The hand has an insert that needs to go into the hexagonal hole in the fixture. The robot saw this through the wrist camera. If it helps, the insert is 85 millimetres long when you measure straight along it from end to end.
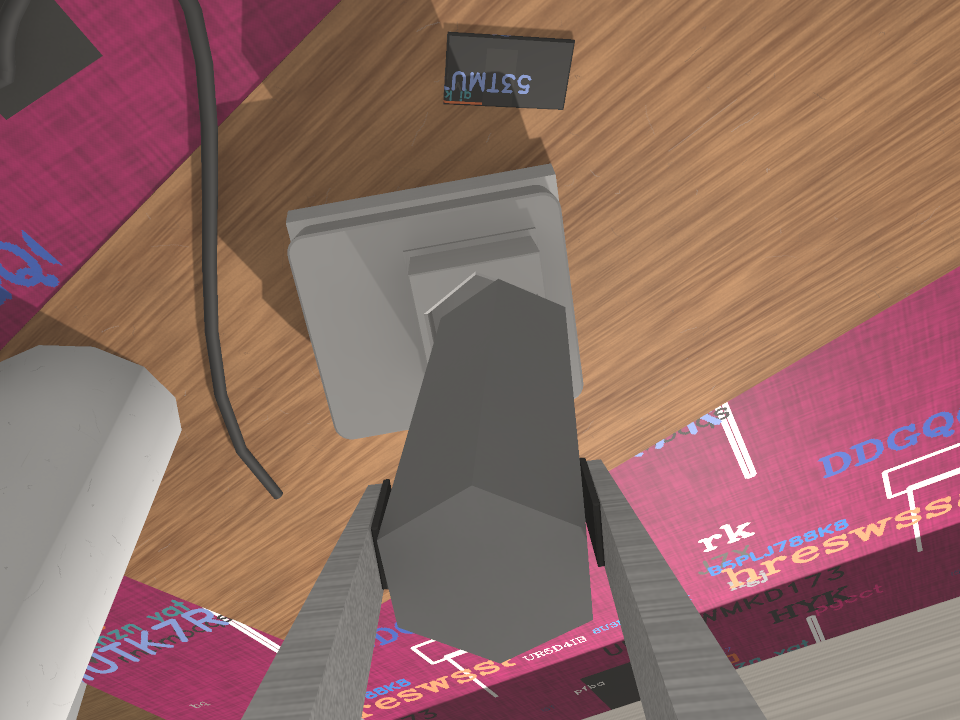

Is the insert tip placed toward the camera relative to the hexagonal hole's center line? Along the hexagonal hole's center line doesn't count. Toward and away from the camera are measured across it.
yes
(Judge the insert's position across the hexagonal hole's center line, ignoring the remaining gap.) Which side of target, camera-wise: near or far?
Near.
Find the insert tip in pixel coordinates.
[506, 344]
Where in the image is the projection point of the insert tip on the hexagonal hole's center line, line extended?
[493, 371]
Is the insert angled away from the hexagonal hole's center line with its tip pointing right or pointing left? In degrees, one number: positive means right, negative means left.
8.2
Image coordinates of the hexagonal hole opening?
[486, 334]
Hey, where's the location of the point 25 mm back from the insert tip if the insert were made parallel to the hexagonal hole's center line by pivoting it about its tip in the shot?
[516, 382]
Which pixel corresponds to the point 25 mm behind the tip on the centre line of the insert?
[502, 392]
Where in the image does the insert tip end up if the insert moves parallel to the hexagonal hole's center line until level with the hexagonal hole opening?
[497, 311]
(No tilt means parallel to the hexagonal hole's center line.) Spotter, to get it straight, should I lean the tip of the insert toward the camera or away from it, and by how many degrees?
Away from the camera, 4.1°
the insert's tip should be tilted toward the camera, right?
no
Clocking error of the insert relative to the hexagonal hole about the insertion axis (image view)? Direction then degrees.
CW 2.4 deg
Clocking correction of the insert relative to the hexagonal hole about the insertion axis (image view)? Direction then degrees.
CCW 2.4 deg
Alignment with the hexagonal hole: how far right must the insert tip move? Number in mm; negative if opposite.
-4.8
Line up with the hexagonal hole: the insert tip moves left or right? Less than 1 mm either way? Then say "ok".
left
